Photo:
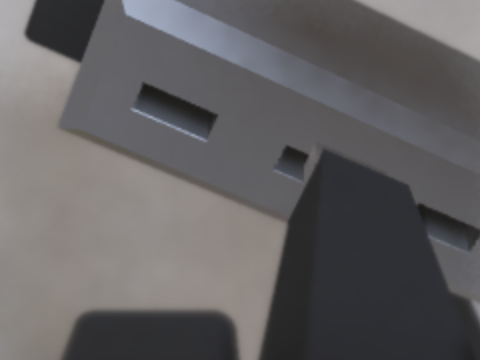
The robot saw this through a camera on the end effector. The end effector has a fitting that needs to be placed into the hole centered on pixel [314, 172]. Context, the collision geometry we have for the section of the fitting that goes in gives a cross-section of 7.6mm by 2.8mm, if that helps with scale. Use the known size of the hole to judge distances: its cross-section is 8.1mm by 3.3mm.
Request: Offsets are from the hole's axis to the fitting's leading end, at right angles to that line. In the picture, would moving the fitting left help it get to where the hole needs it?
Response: Yes

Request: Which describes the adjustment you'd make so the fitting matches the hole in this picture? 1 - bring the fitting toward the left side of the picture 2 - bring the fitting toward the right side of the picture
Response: 1

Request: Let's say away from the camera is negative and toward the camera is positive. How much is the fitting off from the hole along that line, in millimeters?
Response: +6.6 mm

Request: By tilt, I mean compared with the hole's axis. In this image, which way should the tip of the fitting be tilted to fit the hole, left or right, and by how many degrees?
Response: Right, 2 degrees

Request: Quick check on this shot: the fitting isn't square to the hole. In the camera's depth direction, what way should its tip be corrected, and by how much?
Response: Toward the camera, 6°
